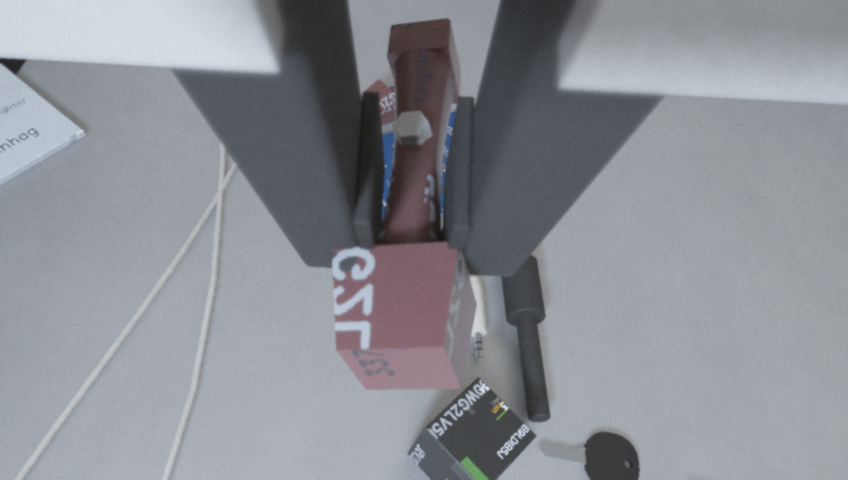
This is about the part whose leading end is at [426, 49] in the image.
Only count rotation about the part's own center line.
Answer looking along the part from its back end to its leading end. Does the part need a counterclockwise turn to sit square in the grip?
No

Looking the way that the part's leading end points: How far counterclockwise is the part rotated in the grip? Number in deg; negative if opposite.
14

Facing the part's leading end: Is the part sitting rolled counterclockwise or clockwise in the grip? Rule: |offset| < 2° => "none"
Clockwise
